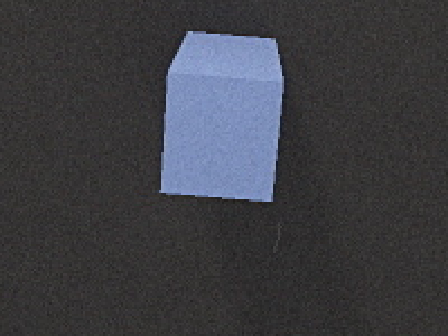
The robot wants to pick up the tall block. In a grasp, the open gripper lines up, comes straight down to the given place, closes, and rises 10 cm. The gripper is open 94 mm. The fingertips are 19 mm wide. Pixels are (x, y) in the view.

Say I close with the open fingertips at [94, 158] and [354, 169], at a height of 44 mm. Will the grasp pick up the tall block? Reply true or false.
true
